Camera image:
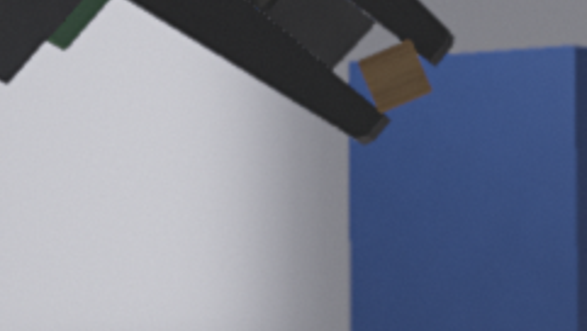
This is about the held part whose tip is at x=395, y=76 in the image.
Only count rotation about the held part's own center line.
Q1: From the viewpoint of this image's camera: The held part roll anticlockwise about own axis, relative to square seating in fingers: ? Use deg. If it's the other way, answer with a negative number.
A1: -27
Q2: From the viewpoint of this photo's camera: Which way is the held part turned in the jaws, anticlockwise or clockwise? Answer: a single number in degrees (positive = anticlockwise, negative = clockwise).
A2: -27
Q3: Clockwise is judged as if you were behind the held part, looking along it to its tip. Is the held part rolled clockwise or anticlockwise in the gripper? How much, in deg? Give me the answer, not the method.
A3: Anticlockwise, 27 deg
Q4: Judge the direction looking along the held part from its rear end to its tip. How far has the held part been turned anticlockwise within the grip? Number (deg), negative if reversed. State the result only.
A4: 27
